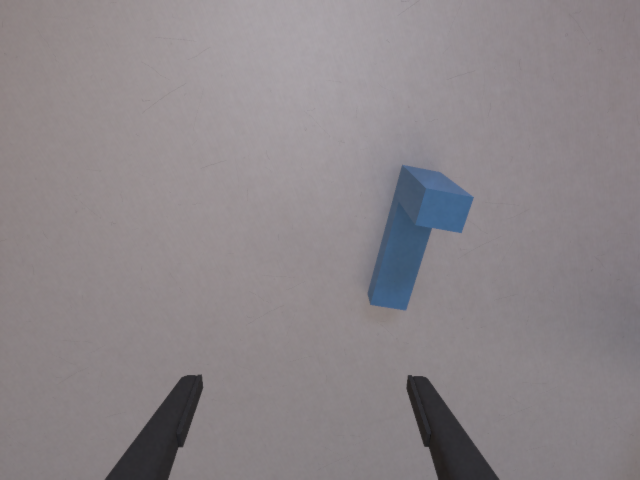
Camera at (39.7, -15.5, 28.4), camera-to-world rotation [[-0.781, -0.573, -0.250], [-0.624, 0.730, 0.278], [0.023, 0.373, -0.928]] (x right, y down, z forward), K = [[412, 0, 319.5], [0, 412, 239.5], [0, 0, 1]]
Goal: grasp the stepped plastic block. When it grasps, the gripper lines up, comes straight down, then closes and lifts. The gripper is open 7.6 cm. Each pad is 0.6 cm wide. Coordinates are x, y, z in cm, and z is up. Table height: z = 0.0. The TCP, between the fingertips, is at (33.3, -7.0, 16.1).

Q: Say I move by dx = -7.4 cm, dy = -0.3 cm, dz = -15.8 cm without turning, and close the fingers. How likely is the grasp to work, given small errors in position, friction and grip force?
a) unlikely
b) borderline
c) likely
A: c
